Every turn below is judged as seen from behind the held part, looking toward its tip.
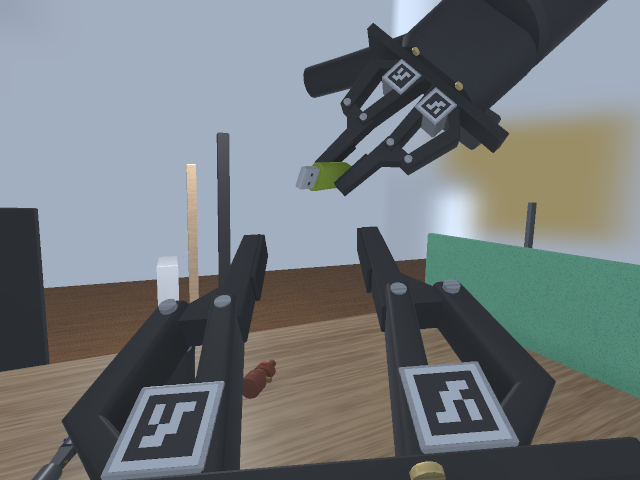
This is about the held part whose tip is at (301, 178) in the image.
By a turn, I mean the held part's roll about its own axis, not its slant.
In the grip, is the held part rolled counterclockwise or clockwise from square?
clockwise
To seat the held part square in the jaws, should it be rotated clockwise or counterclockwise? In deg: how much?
counterclockwise, 17°
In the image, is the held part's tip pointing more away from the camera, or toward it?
toward
